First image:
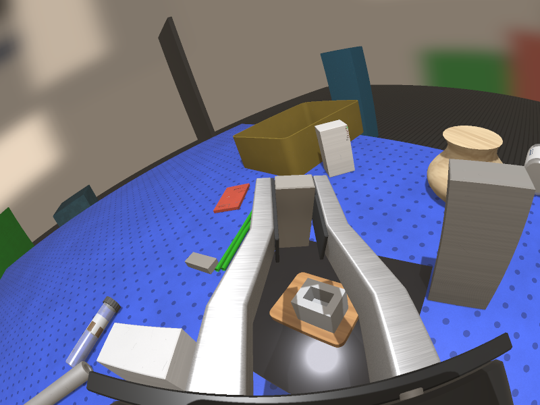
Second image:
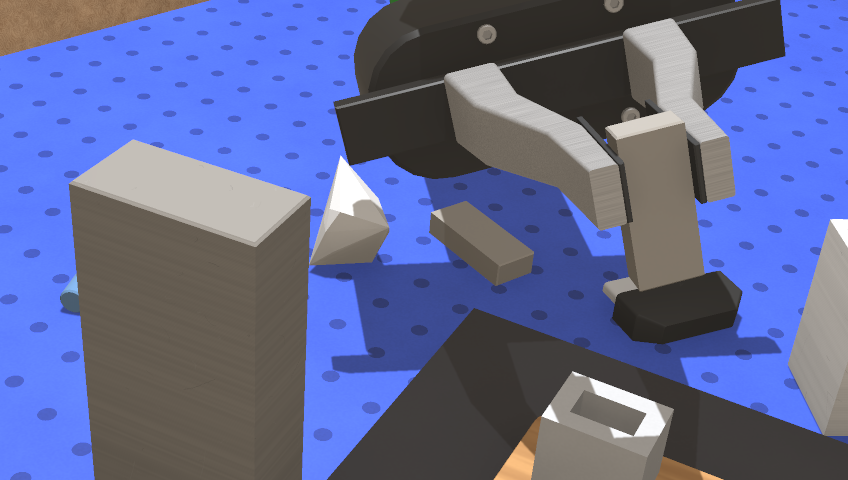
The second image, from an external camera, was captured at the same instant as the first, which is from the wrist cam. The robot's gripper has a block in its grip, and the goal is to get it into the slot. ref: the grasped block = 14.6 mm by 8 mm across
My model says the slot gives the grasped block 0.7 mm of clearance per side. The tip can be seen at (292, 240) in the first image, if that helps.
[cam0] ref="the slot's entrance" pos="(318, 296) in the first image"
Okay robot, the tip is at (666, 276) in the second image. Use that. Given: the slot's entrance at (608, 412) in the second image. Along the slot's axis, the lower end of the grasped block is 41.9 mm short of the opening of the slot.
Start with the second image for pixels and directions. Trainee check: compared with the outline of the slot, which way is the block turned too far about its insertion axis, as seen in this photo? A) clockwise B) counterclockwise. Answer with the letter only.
B
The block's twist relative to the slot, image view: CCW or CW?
CCW
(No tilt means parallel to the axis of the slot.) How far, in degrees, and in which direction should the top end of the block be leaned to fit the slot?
18° to the right
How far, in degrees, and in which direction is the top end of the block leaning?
18° to the left
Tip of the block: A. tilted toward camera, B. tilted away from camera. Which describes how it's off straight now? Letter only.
A
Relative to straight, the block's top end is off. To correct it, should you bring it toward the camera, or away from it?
toward
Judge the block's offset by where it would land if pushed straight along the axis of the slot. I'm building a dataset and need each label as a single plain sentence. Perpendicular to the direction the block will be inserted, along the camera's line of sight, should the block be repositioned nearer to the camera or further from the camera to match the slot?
It should be repositioned further from the camera.
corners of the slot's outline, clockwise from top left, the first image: (310, 286), (334, 293), (326, 306), (302, 297)
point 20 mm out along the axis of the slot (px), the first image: (312, 274)
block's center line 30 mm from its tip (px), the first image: (294, 192)
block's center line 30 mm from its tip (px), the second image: (647, 149)
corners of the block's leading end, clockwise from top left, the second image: (631, 278), (691, 262), (702, 275), (641, 291)
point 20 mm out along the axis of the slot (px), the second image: (621, 345)
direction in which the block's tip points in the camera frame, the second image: [0.20, 0.89, 0.40]
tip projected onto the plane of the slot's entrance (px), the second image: (634, 422)
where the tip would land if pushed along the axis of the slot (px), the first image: (308, 292)
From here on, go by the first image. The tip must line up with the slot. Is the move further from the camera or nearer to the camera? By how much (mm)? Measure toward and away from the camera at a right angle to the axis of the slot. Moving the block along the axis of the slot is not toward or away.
nearer, 4.6 mm
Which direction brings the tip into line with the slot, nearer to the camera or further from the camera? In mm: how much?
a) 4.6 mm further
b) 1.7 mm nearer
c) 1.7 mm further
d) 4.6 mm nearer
d
